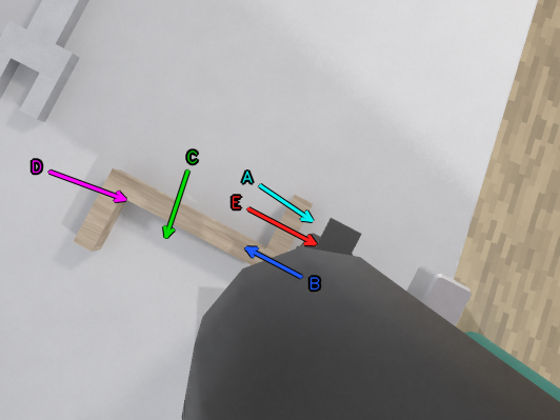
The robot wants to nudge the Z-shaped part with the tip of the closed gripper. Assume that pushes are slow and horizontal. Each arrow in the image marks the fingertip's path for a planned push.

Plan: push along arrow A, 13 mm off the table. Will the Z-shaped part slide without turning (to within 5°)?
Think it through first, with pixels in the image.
The push goes from [260, 186] to [311, 220].
In the image, it goes mostly right.
The center of mass is at [195, 222].
The push's line passes above the center of mass.
Pushing right, above the center of mass, turns it clockwise.
Answer: No.
